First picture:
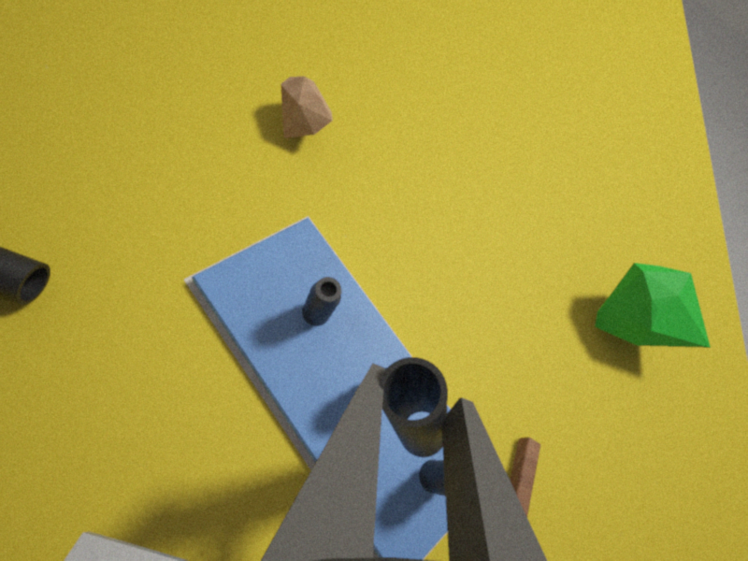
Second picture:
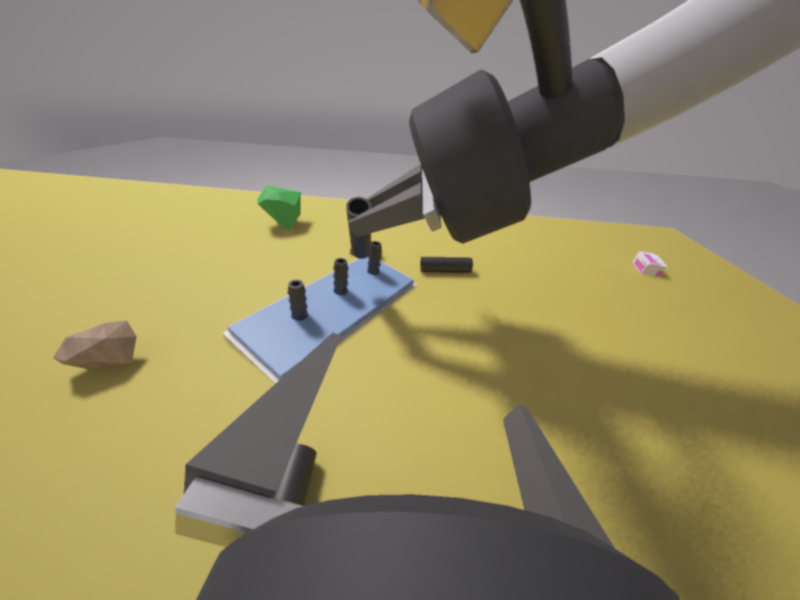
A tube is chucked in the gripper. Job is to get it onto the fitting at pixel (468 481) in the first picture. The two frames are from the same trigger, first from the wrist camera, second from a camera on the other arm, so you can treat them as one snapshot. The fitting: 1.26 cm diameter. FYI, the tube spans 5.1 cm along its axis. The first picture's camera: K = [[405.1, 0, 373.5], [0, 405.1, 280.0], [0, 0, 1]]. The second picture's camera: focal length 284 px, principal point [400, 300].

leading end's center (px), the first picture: [422, 431]
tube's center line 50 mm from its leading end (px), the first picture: [412, 392]
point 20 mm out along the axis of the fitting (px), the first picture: [501, 487]
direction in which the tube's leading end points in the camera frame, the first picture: [0.15, 0.50, 0.85]
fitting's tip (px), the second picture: [376, 243]
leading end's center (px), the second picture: [361, 250]
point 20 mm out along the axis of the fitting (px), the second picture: [378, 222]
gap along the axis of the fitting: 4 mm
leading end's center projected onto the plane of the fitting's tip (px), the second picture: [361, 255]
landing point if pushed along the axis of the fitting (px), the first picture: [417, 432]

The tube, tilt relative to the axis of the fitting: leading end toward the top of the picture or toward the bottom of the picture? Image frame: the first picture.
down

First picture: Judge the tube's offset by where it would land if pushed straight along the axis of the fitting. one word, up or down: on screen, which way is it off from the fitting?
up

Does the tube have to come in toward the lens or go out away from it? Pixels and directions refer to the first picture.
out

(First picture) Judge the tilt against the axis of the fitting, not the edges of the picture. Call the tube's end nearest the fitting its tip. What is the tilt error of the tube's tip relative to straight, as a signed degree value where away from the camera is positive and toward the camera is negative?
+25.4°
